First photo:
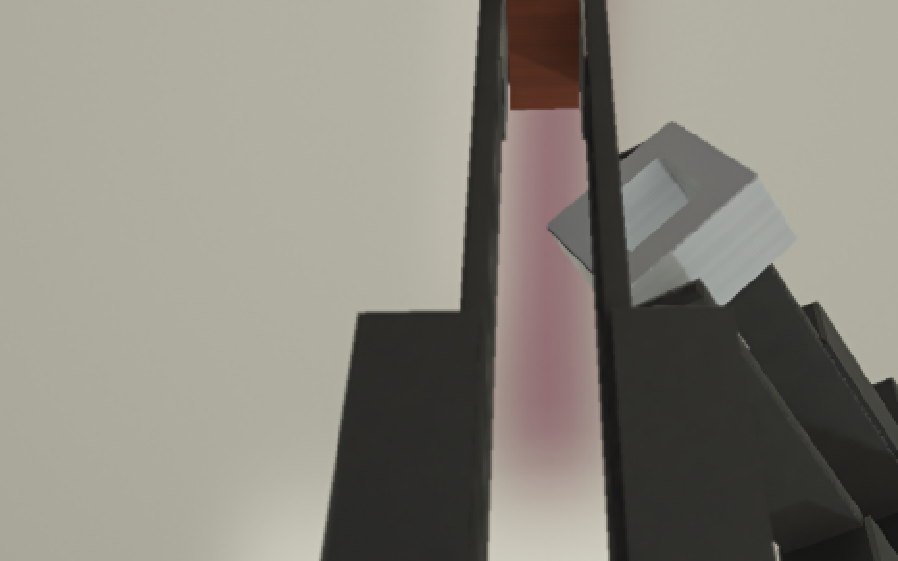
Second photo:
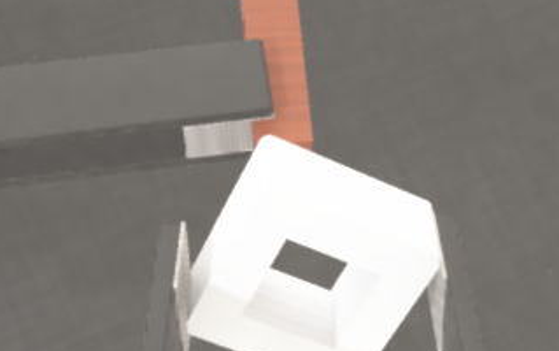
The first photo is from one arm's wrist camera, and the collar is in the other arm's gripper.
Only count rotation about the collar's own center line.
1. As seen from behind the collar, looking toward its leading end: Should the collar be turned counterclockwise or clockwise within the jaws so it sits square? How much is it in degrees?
28.0 deg counterclockwise
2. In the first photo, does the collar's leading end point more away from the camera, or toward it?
Toward
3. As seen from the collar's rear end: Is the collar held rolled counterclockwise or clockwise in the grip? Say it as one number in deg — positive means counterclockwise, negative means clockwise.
-28.0
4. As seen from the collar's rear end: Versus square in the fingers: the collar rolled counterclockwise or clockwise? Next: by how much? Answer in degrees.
28.0 deg clockwise
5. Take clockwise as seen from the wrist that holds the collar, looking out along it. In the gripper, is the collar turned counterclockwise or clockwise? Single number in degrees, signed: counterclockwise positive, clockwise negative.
-28.0
